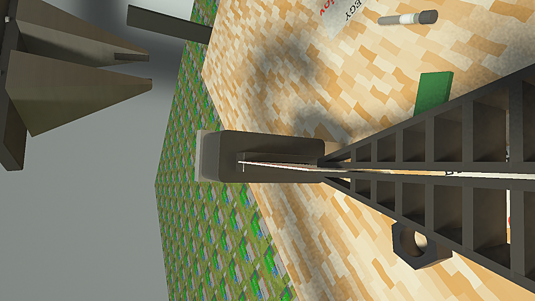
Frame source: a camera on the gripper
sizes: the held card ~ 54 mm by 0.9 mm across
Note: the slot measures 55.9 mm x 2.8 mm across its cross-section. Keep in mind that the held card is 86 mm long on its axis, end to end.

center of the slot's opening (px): (283, 163)
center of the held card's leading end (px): (271, 163)
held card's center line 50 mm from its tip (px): (310, 167)
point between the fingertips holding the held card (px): (322, 169)
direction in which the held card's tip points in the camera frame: [-0.46, -0.01, 0.89]
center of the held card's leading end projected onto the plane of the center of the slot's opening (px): (269, 163)
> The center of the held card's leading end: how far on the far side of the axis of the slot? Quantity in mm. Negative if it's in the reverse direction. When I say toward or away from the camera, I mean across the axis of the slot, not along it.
-12.1
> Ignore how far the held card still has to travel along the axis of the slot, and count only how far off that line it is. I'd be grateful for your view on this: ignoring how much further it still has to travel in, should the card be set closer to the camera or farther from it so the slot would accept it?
farther
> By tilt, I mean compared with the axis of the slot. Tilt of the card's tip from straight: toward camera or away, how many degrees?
Away, 2.4°
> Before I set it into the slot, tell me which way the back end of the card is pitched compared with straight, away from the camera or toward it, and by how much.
Toward the camera by 2.4°
